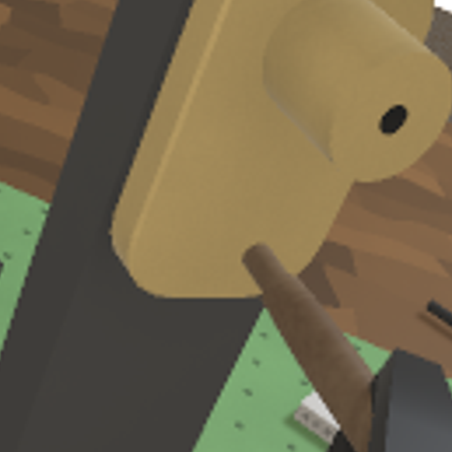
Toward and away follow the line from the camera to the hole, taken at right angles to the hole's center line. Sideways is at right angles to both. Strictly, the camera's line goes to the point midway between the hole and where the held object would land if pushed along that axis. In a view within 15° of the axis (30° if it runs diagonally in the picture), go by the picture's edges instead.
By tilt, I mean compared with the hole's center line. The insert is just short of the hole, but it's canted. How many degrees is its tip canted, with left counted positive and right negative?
-3°
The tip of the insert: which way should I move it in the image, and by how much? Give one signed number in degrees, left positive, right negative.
3°
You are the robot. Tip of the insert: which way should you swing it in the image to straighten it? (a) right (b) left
b
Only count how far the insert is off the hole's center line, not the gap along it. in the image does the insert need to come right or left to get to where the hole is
right
